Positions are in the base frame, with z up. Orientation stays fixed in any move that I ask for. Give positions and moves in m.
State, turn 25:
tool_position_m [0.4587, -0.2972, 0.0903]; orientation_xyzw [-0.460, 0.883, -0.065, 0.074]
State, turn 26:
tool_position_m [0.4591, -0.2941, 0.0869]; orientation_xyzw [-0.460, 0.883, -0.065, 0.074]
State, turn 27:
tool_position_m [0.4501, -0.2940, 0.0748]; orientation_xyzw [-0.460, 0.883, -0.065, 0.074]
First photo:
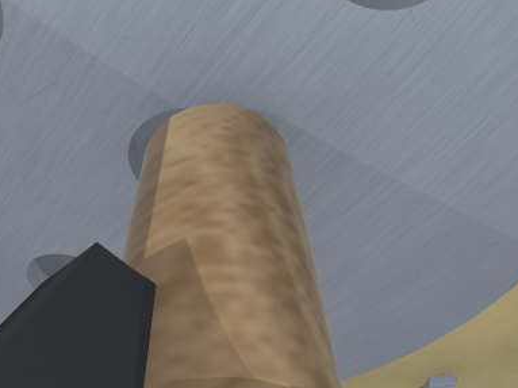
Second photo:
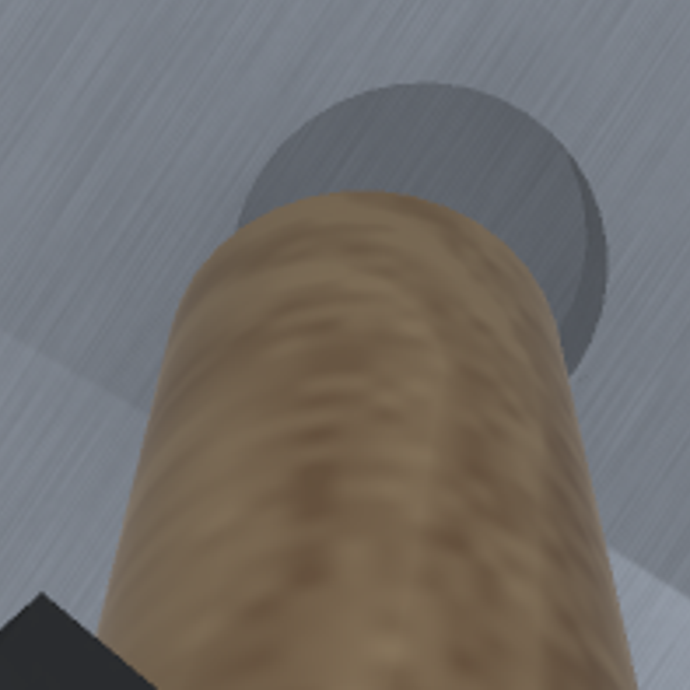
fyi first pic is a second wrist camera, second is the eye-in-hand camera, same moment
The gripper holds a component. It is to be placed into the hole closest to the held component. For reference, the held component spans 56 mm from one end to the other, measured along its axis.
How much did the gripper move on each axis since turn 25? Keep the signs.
[-0.0086, 0.0032, -0.0155]
